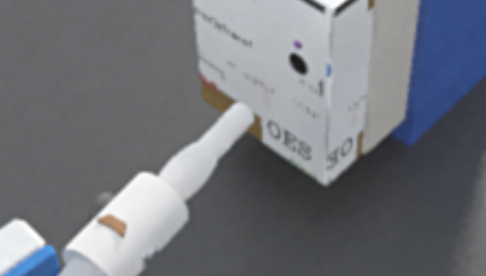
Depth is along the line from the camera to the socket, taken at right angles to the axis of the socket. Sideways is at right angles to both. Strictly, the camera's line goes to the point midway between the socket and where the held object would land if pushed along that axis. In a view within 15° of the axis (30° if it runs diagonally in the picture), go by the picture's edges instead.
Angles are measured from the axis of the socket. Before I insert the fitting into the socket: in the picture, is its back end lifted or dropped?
Dropped

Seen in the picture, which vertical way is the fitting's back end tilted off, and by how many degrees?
Down, 7°

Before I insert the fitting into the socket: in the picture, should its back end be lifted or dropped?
Lifted

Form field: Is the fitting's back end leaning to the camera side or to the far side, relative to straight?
The back end leans 4° to the camera side.

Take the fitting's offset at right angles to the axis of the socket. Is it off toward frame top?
No
